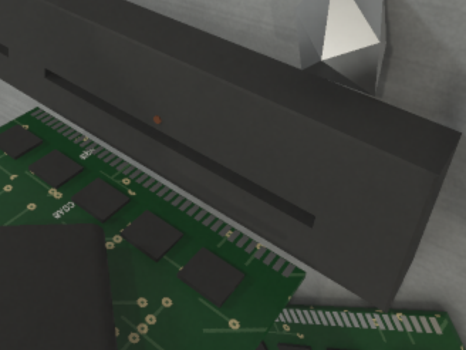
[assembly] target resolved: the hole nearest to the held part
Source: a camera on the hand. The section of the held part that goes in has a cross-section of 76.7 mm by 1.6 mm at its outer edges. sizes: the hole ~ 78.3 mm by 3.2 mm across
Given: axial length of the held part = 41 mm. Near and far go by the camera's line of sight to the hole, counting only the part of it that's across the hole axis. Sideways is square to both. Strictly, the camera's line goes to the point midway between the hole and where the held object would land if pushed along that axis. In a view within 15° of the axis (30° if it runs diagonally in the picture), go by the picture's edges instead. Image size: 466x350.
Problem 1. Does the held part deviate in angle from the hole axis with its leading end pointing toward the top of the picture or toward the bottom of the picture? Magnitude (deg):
Up, 1 degree
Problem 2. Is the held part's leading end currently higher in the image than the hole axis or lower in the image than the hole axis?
Lower
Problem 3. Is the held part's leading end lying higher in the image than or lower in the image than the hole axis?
Lower
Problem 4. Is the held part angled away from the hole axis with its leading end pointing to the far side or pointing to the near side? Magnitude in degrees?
Near side, 1 degree
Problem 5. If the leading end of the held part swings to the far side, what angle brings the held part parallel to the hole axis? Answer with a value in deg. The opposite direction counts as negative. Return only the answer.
1
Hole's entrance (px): (156, 134)
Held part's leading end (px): (148, 177)
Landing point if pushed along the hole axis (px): (164, 165)
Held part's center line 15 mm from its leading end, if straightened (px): (106, 210)
